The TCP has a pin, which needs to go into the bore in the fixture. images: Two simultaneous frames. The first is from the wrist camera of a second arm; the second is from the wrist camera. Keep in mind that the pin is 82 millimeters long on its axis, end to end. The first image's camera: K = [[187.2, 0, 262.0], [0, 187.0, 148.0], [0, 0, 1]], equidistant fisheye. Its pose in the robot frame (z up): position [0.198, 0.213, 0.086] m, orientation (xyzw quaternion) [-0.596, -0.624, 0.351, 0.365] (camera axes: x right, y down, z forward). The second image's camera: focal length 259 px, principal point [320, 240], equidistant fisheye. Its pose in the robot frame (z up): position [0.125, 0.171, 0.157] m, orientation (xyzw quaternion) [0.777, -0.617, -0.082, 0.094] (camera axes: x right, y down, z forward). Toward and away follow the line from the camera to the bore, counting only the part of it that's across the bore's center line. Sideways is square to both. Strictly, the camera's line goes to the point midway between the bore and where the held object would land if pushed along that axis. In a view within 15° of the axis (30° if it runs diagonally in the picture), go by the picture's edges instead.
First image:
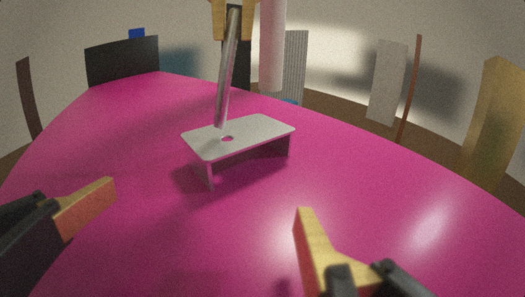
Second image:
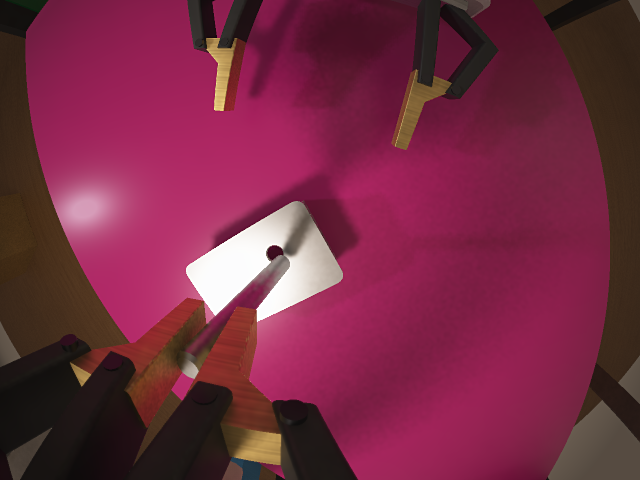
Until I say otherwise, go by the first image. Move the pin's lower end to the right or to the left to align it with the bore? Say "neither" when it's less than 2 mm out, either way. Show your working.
Tip at [219, 127], bore at [227, 138]
Gap along the axis ≈ 7.9 mm
Pushed straight in, it lands at [220, 137]
Its miss has a component of 7.0 px to the left
Scale that way ≈ 1.37 px/mm
Offset = 7.0 / 1.37 = 5.1 mm
=> Right
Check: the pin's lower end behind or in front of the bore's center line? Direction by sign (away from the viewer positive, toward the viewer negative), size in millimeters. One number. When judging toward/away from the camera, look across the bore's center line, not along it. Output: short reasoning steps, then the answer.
The first image: tip at [219, 127], bore at [227, 138]
The second image: tip at [282, 262], bore at [275, 254]
Let g be the gap along the axis, d the offset away from the first image's camera, and s the offset to the right in the first image
s ≈ -5.1 mm
In the first image it looks 8.0 mm out along the axis: 0.9 g + 0.44 d + 0.01 s = 8.0
In the second image it looks 1.9 mm out along the axis: 0.35 g + 0.79 d + 0.5 s = 1.9
Solving: g = 7.9 mm, d = 2.1 mm
=> +2.1
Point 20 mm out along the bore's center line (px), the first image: [225, 111]
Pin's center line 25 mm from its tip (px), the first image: [223, 93]
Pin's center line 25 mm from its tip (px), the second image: [265, 281]
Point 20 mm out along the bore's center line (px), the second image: [267, 267]
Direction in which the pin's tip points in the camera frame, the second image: [0.16, -0.24, 0.96]
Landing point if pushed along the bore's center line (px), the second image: [284, 257]
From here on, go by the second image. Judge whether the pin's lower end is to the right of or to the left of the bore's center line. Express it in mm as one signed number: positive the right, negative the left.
+5.5
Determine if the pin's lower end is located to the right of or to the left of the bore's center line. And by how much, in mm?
5.5 mm right
